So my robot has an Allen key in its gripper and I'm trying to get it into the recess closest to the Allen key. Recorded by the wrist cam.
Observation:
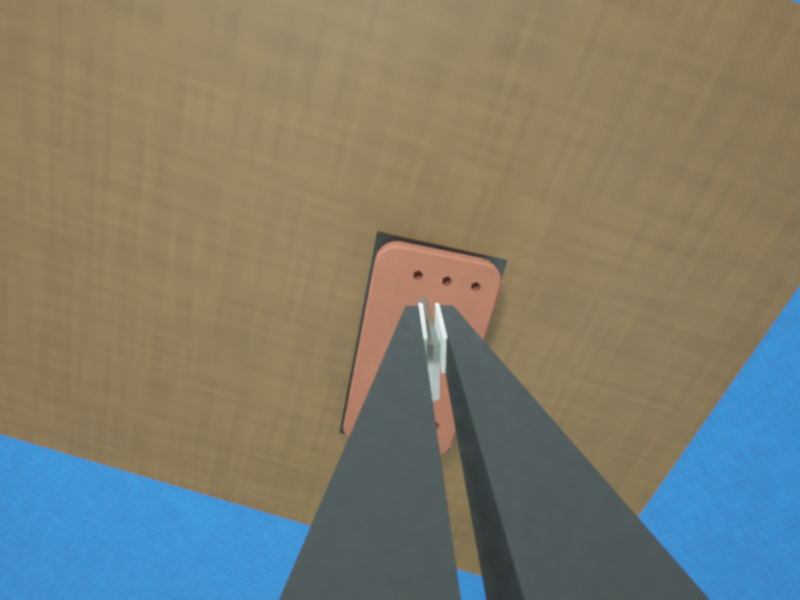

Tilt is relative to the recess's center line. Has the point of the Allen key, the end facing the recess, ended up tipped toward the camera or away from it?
Away from it
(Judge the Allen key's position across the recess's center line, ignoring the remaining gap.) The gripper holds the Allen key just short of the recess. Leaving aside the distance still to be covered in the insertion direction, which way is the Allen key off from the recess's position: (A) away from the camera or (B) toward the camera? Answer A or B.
B
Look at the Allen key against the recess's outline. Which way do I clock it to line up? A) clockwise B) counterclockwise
A
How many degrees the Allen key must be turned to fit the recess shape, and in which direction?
12° clockwise
